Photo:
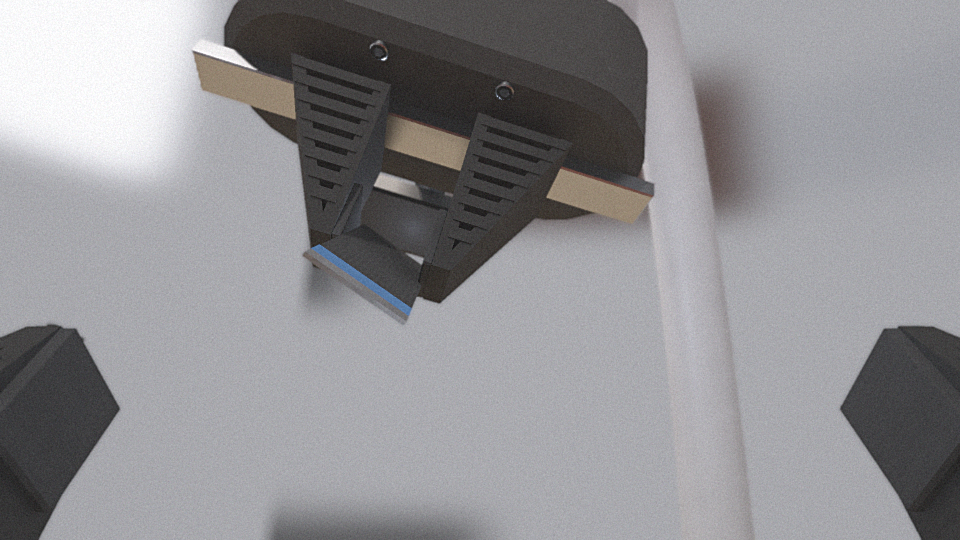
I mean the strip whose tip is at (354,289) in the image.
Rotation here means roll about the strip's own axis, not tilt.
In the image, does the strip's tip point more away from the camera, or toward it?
toward
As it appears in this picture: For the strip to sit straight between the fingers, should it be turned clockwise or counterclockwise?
counterclockwise
